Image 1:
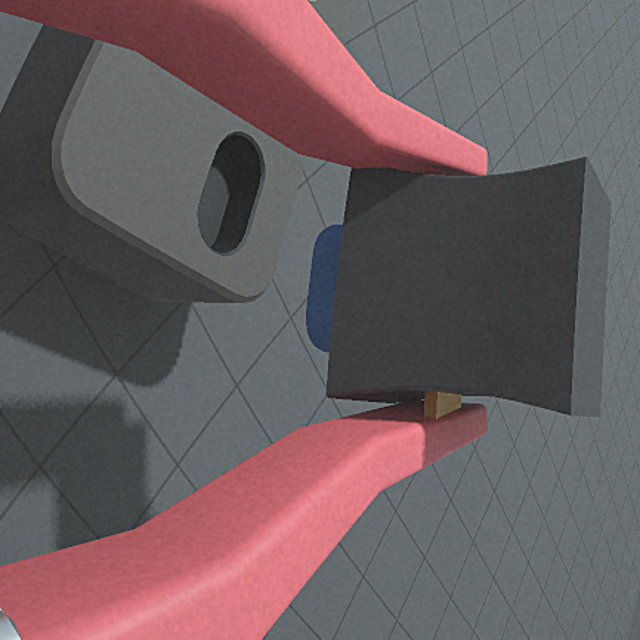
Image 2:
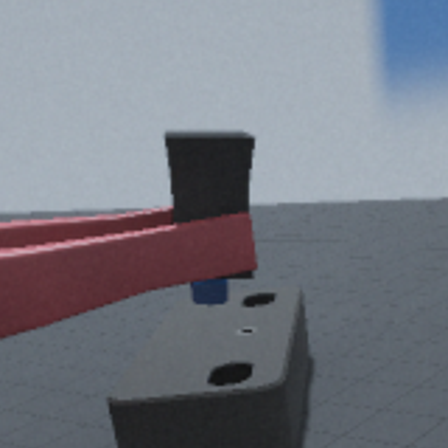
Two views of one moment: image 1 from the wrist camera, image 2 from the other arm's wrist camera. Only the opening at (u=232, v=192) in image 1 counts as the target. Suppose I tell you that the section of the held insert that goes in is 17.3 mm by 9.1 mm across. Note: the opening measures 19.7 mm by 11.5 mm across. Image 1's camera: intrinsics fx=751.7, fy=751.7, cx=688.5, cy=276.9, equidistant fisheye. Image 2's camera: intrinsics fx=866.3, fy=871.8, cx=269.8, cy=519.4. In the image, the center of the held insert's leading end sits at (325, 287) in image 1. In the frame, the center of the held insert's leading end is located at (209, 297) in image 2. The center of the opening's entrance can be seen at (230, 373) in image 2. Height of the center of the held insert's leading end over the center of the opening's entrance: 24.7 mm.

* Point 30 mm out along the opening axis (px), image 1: (380, 179)
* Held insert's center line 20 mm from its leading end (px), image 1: (459, 292)
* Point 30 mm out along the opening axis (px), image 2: (213, 263)
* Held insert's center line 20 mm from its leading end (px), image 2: (208, 213)
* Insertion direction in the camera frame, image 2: [0.13, 0.88, 0.45]
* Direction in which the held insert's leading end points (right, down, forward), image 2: [-0.02, 0.90, 0.44]
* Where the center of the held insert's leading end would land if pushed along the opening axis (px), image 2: (224, 392)
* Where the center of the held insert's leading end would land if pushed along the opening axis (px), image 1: (206, 287)

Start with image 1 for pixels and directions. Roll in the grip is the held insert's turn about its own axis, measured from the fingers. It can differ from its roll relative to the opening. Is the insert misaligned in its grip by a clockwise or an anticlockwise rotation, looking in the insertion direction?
Clockwise

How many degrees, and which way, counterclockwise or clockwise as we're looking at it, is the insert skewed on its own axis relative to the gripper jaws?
10 degrees clockwise

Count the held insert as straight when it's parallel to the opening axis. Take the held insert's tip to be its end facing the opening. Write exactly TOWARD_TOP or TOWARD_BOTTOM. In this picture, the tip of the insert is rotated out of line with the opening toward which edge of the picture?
TOWARD_TOP

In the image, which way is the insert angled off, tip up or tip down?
Tip up

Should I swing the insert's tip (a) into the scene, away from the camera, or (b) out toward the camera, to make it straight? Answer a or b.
a

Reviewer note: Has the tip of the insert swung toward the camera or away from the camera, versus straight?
The tip has swung 8° toward the camera.

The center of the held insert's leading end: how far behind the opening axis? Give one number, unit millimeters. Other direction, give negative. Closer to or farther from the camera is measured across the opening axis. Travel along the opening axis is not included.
-6.7

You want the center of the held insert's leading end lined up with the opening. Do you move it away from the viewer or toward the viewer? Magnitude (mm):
6.7 mm away

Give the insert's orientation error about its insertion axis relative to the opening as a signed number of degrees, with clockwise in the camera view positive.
-10°

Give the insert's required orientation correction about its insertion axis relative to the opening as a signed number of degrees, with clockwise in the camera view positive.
10°

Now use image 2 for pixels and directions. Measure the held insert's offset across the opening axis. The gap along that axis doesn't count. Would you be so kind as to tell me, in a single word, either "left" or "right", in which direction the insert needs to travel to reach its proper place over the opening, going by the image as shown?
right

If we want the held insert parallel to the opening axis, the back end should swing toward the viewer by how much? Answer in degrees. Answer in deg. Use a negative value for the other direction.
0
